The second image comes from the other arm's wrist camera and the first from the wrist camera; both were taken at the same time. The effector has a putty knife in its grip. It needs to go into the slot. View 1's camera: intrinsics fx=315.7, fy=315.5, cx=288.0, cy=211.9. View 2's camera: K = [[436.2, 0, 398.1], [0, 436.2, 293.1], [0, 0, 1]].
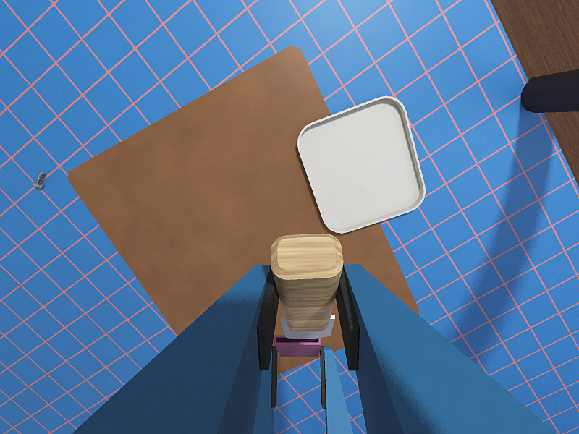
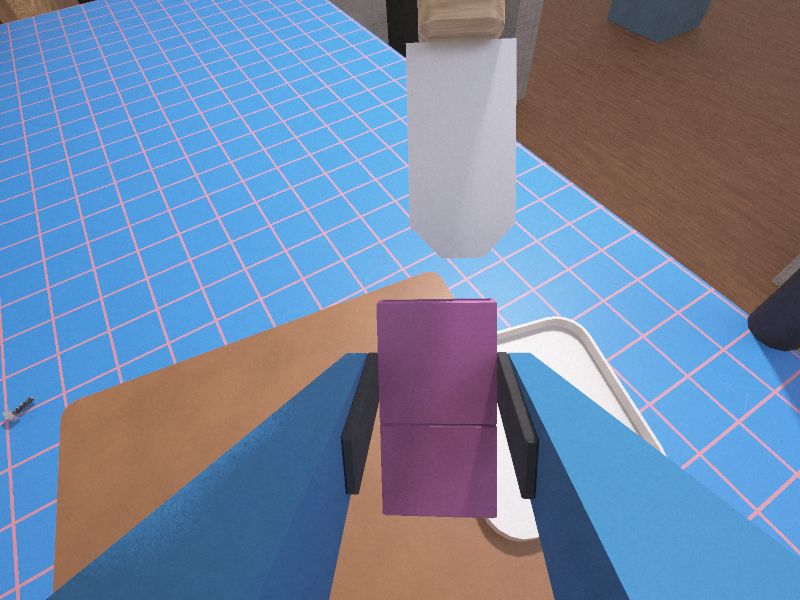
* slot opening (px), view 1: (297, 339)
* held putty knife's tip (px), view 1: (307, 337)
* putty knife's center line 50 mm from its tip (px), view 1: (307, 318)
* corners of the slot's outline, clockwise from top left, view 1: (276, 337), (318, 337), (318, 342), (276, 342)
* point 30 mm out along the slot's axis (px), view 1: (295, 330)
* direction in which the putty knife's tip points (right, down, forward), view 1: [0.06, 0.52, 0.85]
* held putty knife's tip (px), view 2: (462, 258)
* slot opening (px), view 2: (435, 300)
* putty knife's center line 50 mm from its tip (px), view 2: (460, 41)
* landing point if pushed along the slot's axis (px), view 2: (462, 300)
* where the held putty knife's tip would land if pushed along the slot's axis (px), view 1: (308, 341)
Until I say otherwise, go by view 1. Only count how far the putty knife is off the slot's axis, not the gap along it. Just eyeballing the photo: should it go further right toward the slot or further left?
It should go further left.
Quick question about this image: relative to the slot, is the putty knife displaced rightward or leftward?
It's displaced rightward.
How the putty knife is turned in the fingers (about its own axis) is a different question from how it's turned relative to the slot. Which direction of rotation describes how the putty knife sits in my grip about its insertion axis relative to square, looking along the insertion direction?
Counterclockwise
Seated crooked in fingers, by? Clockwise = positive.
-2°
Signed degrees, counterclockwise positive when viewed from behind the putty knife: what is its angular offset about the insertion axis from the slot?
+2
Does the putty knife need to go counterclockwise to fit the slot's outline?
No
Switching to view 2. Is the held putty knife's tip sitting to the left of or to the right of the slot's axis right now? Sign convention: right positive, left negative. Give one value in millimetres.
6.6
